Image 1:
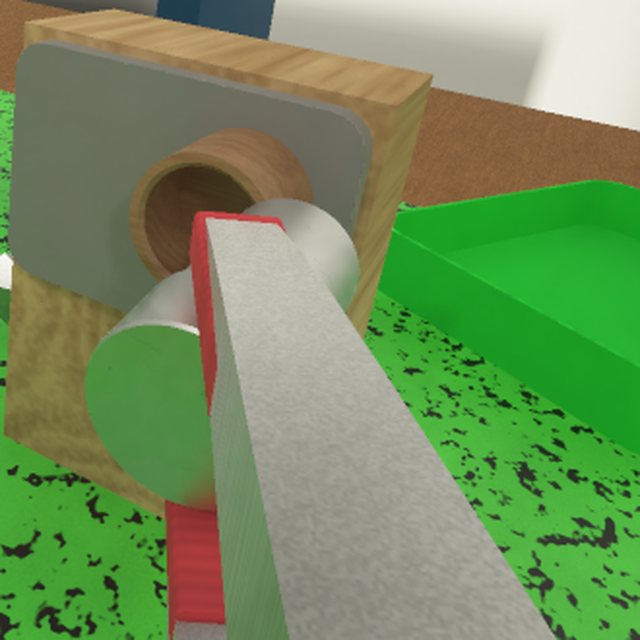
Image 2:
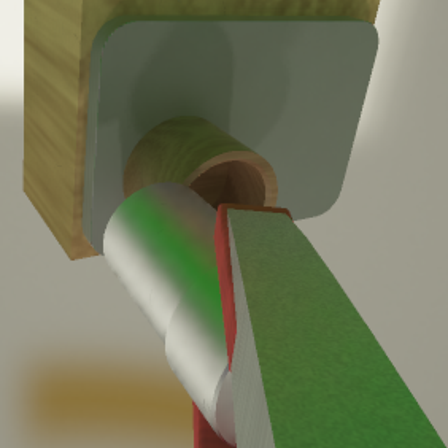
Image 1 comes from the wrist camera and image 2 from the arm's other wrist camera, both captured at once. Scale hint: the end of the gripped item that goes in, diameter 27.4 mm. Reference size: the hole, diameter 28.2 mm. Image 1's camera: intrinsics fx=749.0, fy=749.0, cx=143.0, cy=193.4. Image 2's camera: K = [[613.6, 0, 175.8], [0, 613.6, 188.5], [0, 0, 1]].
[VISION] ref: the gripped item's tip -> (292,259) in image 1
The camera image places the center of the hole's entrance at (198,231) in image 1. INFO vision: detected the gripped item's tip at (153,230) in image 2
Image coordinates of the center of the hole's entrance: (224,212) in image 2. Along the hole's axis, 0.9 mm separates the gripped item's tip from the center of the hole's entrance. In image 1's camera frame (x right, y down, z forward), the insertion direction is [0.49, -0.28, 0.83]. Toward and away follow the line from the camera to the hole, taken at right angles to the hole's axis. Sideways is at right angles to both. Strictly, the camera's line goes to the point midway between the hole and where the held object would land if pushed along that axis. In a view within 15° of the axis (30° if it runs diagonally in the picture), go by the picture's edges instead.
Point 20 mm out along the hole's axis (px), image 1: (154,264)
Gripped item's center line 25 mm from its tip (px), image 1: (250,317)
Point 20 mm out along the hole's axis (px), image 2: (270,251)
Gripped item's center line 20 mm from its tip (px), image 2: (192,272)
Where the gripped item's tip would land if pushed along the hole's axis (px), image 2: (151,228)
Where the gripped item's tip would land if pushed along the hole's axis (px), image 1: (293,257)
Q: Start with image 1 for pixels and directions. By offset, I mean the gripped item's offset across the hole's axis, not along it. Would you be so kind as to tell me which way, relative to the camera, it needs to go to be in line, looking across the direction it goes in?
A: Away from the camera
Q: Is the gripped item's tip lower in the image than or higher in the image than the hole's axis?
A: Lower
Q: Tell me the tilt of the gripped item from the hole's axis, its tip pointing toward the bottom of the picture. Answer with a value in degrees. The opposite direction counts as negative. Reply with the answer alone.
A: -3.6
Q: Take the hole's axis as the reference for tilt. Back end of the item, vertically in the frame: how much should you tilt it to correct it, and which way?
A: 3.6°, up
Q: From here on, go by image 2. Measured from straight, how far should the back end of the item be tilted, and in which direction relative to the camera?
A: 3.6°, away from the camera
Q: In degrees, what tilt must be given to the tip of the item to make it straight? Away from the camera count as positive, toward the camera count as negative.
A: -3.6°
